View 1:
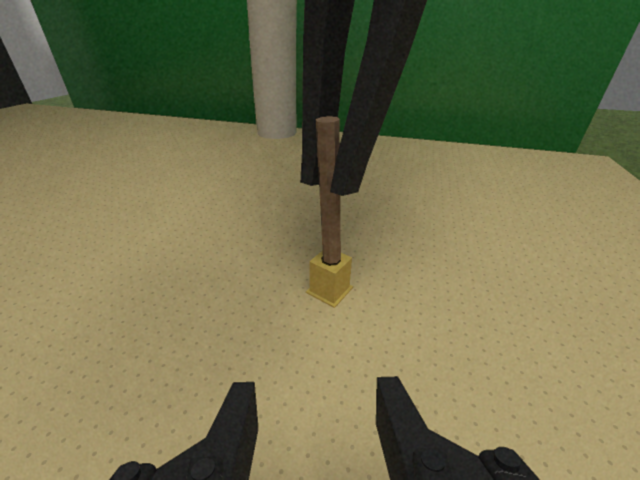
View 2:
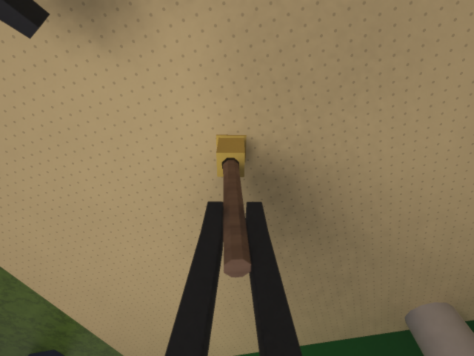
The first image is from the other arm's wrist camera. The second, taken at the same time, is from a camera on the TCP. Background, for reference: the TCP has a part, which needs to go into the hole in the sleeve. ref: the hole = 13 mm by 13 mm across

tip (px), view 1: (331, 257)
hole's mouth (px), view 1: (330, 259)
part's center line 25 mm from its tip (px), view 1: (330, 226)
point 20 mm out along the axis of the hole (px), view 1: (331, 234)
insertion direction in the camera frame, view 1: [0.00, 0.82, 0.57]
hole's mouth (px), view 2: (230, 165)
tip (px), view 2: (230, 167)
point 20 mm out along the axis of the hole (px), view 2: (230, 180)
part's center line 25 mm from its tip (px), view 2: (231, 185)
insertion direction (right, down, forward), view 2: [0.00, -0.54, 0.84]
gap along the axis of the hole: 0.5 mm
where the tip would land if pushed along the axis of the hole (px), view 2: (230, 166)
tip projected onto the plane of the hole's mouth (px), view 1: (331, 258)
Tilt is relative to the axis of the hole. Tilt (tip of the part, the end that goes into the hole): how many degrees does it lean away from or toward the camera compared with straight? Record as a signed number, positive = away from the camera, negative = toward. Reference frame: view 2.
1.9°
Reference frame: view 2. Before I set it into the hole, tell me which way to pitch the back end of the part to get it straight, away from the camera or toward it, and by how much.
Away from the camera by 1.9°
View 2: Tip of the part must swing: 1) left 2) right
2
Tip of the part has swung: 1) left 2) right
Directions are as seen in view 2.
1
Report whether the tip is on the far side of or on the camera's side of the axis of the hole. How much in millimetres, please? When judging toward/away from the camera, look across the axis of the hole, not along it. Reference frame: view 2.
1.1 mm to the far side
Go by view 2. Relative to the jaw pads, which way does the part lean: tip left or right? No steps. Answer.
left
